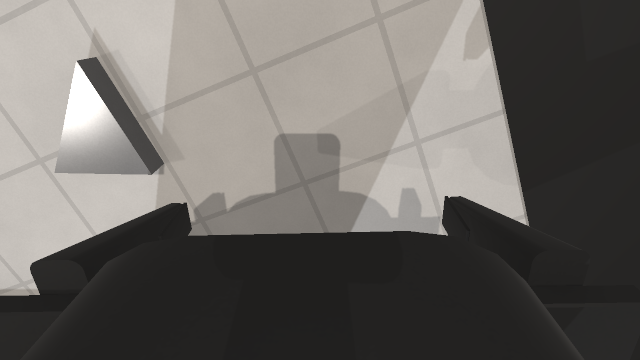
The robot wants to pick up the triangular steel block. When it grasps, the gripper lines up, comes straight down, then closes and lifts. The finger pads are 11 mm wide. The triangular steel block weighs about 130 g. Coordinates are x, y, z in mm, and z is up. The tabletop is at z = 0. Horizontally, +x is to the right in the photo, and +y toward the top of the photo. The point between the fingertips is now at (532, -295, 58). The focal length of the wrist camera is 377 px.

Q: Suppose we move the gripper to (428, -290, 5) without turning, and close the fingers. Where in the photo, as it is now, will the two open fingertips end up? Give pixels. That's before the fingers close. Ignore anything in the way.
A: (12, 150) and (195, 144)

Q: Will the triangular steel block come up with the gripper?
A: Yes.

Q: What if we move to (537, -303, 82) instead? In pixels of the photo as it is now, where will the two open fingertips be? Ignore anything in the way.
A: (184, 275) and (480, 270)

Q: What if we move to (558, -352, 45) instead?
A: (275, 311) and (477, 308)

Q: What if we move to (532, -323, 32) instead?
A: (218, 239) and (417, 235)

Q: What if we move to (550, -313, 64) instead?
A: (242, 266) and (493, 261)
